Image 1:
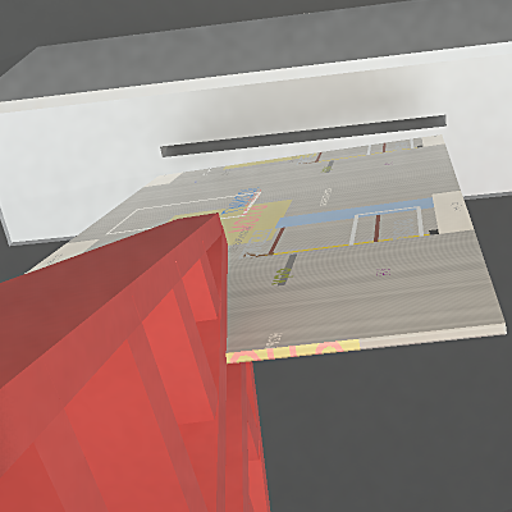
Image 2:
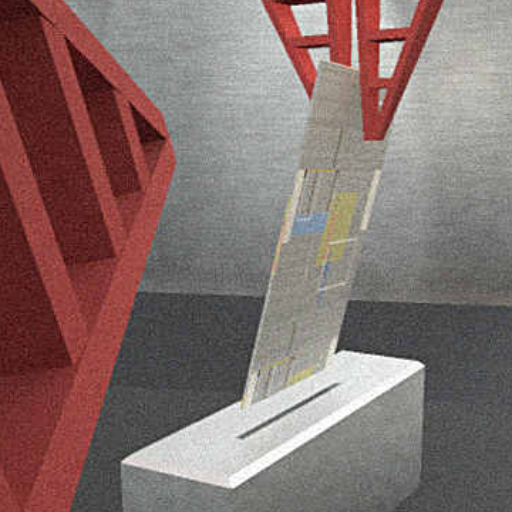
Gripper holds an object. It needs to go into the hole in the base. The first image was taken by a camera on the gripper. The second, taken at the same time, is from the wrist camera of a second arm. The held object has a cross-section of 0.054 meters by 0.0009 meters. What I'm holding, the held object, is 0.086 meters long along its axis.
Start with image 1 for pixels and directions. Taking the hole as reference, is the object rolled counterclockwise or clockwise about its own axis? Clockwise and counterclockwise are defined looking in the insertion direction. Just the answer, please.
counterclockwise
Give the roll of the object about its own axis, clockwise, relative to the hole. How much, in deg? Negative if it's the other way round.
-3
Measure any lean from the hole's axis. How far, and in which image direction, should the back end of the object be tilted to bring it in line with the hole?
6° to the right
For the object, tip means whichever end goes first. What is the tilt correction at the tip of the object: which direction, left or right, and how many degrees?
Left, 6°
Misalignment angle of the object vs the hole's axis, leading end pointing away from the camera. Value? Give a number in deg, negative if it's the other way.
12
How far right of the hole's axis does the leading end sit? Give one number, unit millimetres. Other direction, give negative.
-0.5
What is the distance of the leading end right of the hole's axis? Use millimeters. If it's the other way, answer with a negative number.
-0.5
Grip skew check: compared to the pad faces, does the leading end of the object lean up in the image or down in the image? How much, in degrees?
down, 16°
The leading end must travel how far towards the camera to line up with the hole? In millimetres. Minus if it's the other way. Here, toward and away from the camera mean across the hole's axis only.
1.9
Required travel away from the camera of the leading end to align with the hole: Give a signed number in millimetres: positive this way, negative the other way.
-1.9
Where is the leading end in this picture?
(296, 157)
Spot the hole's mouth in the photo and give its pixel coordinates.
(301, 136)
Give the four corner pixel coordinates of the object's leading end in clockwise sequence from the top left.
(165, 174), (434, 135), (434, 140), (166, 179)
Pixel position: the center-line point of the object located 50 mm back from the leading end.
(247, 235)
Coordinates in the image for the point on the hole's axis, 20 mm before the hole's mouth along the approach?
(297, 181)
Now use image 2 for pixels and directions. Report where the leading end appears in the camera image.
(289, 385)
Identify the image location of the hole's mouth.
(293, 408)
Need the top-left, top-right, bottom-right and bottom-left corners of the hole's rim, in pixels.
(235, 437), (335, 382), (342, 383), (243, 439)
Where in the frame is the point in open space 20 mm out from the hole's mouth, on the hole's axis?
(293, 338)
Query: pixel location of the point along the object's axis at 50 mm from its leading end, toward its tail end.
(332, 211)
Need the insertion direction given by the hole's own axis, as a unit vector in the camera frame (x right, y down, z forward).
[-0.01, 0.97, 0.24]
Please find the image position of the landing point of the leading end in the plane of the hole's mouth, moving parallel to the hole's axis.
(289, 406)
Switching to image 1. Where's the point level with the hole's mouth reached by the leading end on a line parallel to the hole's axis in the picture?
(297, 145)
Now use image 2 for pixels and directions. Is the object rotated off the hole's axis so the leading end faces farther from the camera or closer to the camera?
farther
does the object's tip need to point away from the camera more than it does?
no
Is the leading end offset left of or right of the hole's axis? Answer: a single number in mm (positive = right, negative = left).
-1.1
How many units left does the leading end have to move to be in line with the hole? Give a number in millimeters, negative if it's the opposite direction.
-1.1
